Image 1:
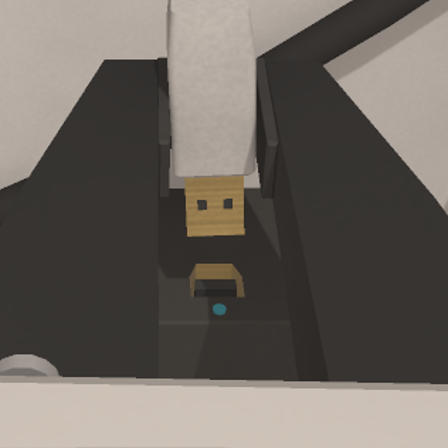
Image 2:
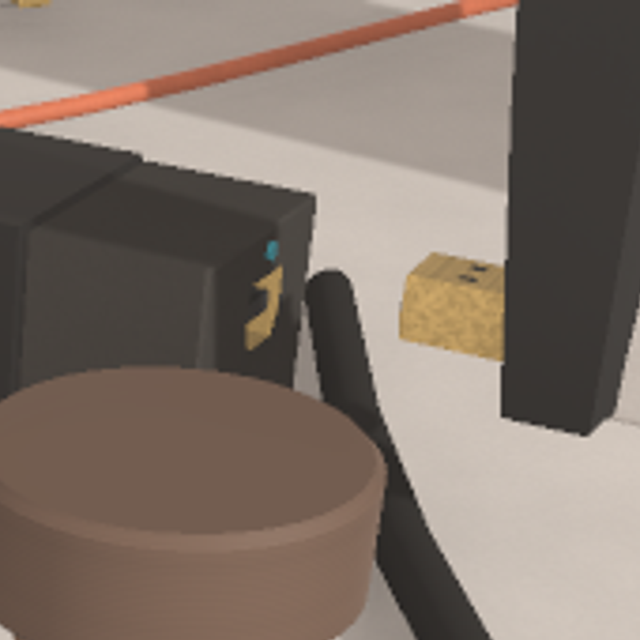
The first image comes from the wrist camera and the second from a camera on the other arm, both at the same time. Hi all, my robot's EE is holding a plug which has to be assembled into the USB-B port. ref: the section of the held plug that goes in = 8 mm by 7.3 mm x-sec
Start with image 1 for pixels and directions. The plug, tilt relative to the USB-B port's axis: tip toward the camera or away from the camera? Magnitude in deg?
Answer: 1° toward
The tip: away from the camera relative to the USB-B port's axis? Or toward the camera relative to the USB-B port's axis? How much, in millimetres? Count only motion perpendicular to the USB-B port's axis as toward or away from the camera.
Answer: 4 mm toward
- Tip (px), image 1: x=214, y=220
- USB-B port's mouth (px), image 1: x=216, y=280
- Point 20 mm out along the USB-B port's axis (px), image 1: x=221, y=177
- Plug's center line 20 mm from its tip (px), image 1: x=211, y=102
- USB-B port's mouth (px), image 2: x=263, y=310
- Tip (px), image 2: x=412, y=296
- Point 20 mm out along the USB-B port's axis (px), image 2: x=441, y=349
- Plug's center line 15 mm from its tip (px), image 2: x=556, y=327
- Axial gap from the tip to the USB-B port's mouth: 16 mm
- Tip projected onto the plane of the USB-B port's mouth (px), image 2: x=272, y=267
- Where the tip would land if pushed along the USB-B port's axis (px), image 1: x=210, y=300
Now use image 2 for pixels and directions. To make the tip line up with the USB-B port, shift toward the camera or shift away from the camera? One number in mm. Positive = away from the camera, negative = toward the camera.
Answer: 0
